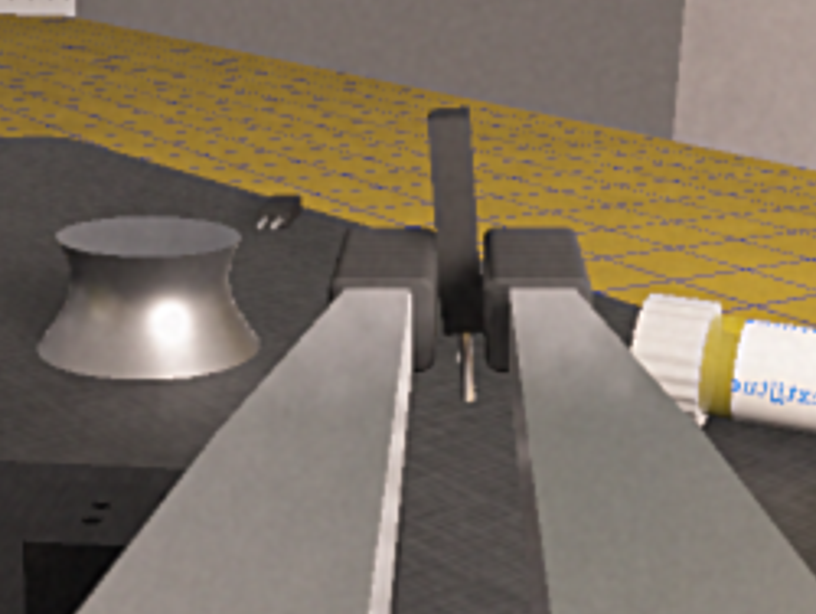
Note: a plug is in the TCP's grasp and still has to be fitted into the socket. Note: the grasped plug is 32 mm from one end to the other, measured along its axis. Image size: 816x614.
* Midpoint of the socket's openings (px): (97, 511)
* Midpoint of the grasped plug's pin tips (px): (468, 393)
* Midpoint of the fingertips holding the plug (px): (460, 268)
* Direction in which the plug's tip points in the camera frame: [0.07, 0.97, 0.25]
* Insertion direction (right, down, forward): [-0.05, 0.97, 0.25]
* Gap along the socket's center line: 0.0071 m
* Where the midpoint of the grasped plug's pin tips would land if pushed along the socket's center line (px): (464, 452)
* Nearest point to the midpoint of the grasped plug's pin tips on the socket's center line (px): (96, 444)
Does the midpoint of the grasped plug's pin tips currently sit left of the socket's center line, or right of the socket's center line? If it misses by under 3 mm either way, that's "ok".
Right
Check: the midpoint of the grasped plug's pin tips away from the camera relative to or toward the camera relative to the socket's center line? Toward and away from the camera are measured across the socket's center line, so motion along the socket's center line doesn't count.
Away
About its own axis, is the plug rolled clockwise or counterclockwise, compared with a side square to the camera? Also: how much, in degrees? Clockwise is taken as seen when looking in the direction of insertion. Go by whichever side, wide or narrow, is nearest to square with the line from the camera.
Can't tell exactly from this view: probably between 11 degrees clockwise and 24 degrees counterclockwise. A closer look or another angle would help.
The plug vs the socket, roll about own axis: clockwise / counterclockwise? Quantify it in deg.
Can't tell exactly from this view: somewhere between 17 degrees clockwise and 18 degrees counterclockwise. A closer look or another angle would help.
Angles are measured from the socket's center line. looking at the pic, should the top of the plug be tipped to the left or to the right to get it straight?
right
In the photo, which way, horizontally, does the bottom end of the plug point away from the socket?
Right
